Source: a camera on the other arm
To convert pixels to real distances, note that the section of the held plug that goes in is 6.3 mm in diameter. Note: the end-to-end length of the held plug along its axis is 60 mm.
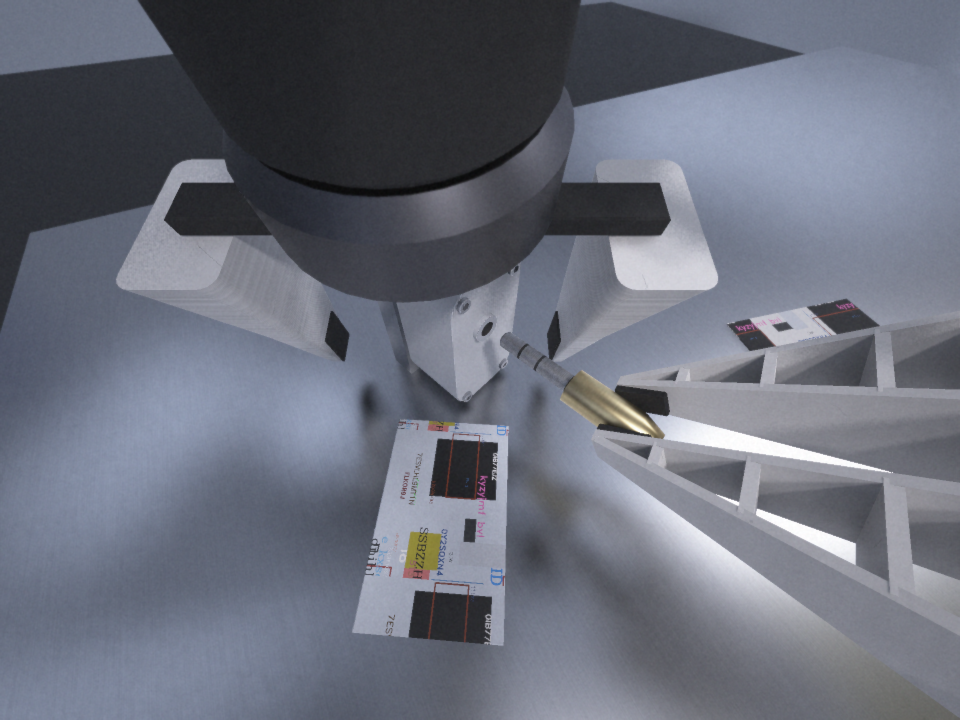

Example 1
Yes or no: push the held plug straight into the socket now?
No. Shift the held plug 0.9 mm toward the bottom of the picture and 3.7 mm to the far side. Then push it straight in.
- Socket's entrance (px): (487, 329)
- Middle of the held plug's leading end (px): (503, 337)
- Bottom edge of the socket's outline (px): (482, 335)
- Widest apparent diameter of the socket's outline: 17 px
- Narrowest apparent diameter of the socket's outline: 7 px
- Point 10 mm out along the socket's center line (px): (506, 342)
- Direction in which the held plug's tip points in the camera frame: [-0.72, -0.55, 0.41]
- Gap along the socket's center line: 9.4 mm
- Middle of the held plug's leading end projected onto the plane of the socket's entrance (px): (485, 324)
